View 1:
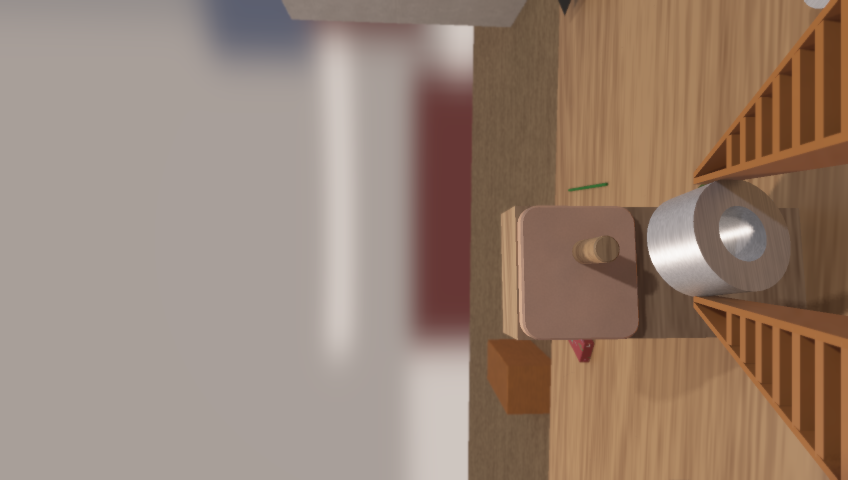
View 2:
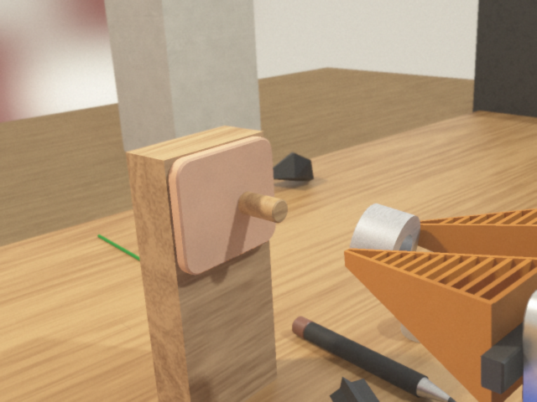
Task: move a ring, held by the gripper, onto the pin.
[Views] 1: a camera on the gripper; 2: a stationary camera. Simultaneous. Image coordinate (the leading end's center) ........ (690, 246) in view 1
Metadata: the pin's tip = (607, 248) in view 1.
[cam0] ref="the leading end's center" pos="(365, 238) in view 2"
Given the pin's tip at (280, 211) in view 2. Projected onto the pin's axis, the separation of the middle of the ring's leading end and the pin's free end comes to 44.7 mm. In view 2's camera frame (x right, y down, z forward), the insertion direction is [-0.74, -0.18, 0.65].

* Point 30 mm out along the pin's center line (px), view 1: (653, 243)
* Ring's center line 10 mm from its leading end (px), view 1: (721, 238)
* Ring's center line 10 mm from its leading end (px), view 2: (389, 247)
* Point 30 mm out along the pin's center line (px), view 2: (337, 225)
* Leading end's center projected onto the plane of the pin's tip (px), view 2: (278, 216)
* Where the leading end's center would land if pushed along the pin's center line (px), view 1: (611, 254)
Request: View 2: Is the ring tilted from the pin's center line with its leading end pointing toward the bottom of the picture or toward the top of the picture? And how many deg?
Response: 4° up
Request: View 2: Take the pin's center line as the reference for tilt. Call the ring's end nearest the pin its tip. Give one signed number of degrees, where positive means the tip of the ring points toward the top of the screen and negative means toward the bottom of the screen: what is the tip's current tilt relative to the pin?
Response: 4
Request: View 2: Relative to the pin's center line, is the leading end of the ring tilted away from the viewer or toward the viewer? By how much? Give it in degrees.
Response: 11° toward
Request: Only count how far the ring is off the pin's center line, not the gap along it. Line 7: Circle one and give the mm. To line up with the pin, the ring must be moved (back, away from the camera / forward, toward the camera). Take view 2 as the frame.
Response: Back, away from the camera, 1.1 mm
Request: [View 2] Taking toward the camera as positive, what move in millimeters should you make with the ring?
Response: -1.1 mm
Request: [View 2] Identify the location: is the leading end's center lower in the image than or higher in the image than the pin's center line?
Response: Lower
